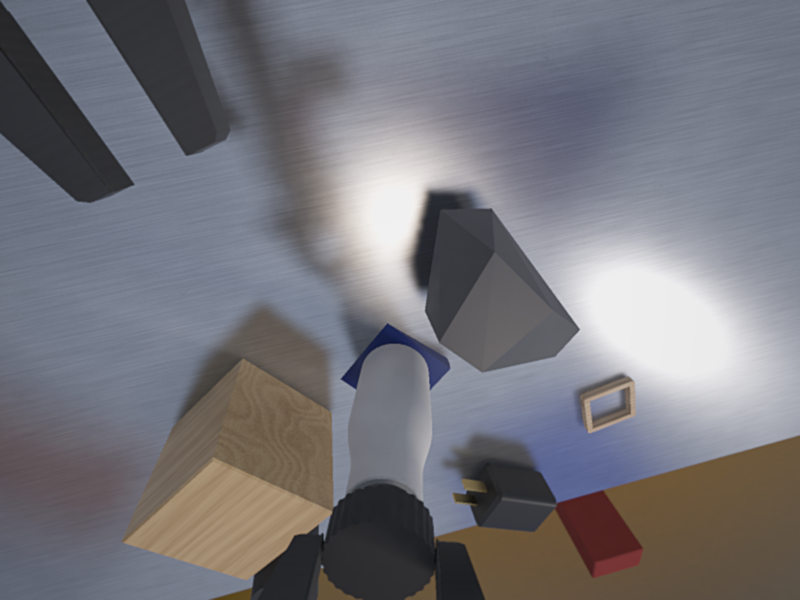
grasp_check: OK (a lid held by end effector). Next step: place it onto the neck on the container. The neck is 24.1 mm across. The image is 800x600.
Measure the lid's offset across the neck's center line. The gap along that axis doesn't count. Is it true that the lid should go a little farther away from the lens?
No

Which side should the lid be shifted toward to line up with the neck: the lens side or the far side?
the lens side

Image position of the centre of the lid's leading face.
[381, 525]

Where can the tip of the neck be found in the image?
[383, 508]

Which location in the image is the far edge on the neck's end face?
[380, 536]

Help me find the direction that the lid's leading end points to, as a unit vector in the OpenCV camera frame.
[0.03, -0.35, 0.94]

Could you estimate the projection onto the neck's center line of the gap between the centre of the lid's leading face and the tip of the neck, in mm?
5.0 mm

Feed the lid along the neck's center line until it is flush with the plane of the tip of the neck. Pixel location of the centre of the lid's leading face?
[382, 511]

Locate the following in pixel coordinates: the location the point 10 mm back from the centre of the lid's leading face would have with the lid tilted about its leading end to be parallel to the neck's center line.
[378, 558]
